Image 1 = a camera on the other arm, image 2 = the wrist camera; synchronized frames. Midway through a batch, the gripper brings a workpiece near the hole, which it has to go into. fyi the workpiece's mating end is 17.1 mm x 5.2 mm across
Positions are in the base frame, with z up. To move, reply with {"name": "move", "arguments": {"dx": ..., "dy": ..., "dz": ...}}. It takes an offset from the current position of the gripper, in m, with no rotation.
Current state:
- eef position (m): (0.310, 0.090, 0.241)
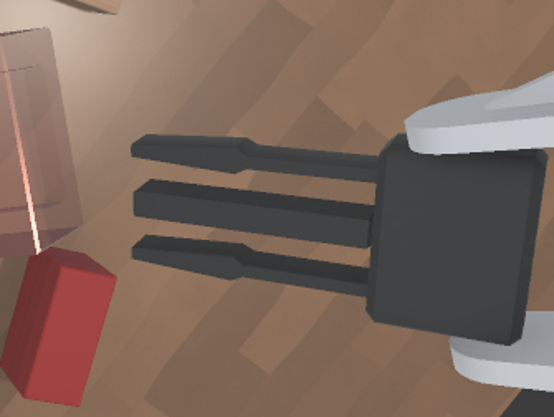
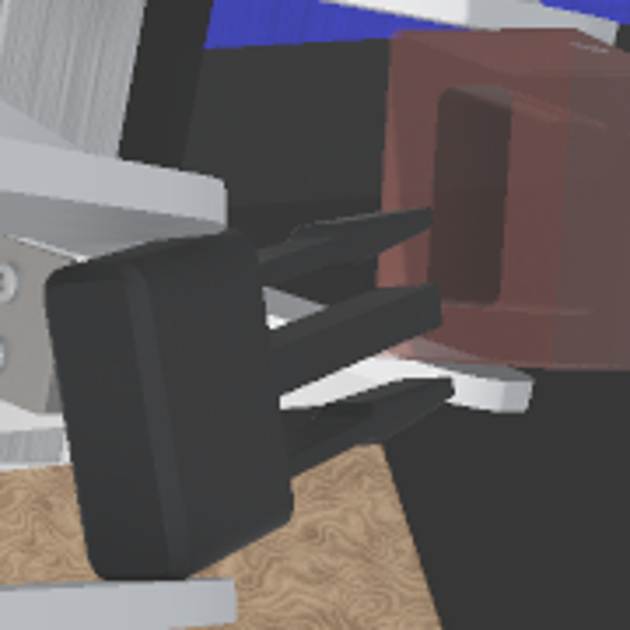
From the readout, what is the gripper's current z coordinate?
0.241
